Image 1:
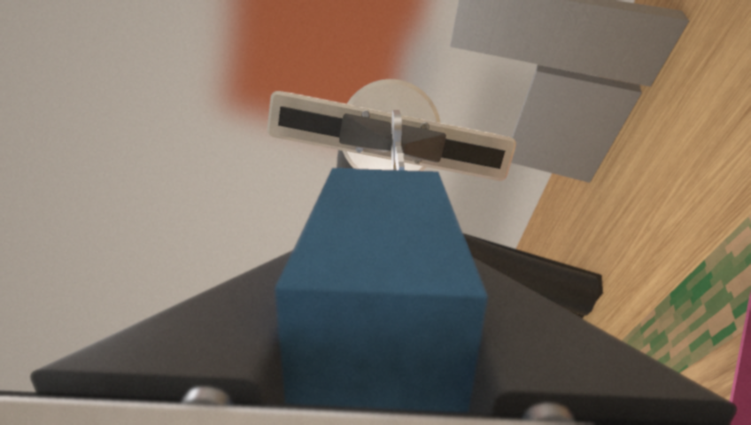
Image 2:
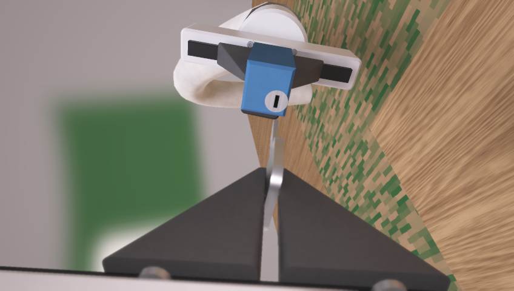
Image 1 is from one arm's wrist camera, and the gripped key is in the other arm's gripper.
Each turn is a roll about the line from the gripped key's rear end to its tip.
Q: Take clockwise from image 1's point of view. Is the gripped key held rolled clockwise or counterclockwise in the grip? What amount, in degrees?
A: 11° counterclockwise
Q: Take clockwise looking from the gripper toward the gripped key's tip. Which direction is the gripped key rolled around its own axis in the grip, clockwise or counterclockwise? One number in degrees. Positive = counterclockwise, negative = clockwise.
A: -11
